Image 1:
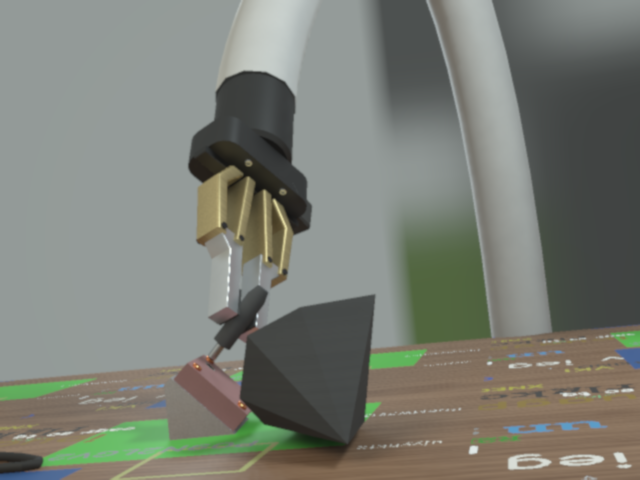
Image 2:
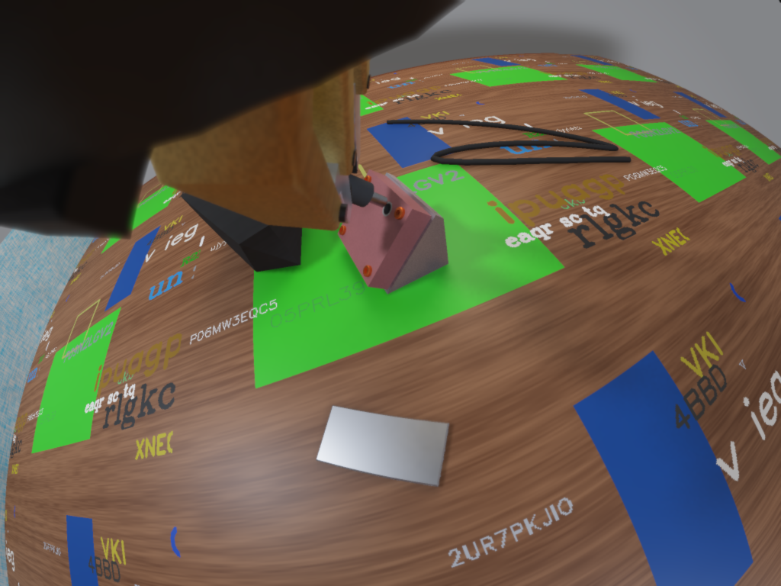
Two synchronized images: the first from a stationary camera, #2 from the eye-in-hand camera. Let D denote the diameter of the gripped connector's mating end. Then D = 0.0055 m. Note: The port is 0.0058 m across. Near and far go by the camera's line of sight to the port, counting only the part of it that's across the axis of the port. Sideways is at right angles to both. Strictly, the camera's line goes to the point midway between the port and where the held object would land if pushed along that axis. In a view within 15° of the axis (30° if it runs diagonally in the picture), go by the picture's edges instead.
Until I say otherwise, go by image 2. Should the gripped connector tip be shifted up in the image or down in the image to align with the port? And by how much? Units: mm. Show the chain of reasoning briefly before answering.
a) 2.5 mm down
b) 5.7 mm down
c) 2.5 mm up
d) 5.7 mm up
Tip at [385, 202], port at [387, 208]
Gap along the axis ≈ 3.7 mm
Pushed straight in, it lands at [391, 204]
Its miss has a component of 5.2 px up in the image
Scale that way ≈ 2.05 px/mm
Offset = 5.2 / 2.05 = 2.5 mm
=> a

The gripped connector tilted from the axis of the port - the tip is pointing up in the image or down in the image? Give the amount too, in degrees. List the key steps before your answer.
Tip at [385, 202]
10 mm back along its center line: [367, 195]
If it were straight, that would be at [367, 196]
The difference has a component of 1.2 px up in the image
At about 2.17 px/mm, that's 1.2 / 2.17 = 0.6 mm
Its tail end leans asin(0.6 / 10) = 3° that way, so its tip points down in the image
=> down, 3 deg
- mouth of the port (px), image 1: [210, 366]
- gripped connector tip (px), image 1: [210, 358]
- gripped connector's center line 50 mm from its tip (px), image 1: [261, 291]
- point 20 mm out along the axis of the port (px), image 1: [231, 341]
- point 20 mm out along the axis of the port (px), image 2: [352, 197]
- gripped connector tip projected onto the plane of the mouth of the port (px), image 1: [206, 363]
